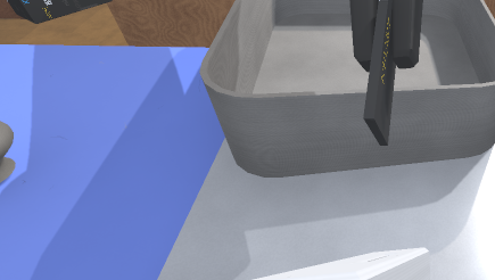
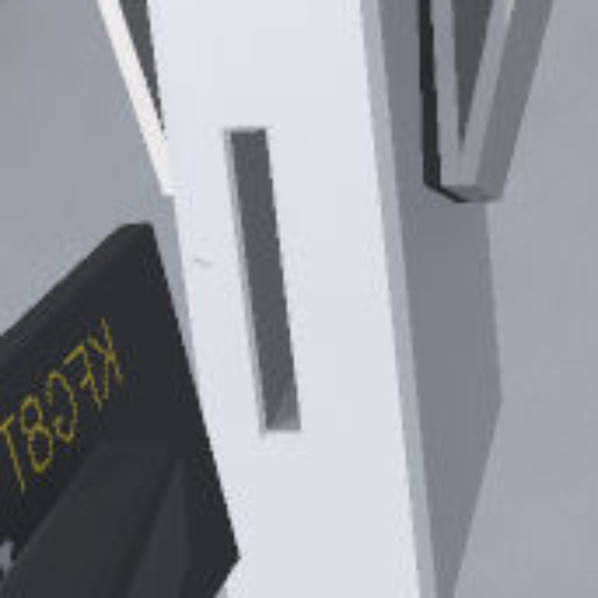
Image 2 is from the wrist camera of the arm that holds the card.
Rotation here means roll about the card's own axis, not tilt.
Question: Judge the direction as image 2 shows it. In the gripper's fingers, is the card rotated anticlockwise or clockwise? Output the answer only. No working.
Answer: Anticlockwise

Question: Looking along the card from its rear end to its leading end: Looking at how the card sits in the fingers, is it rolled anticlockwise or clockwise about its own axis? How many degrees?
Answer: 10 deg anticlockwise

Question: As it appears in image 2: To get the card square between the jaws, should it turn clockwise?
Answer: Yes
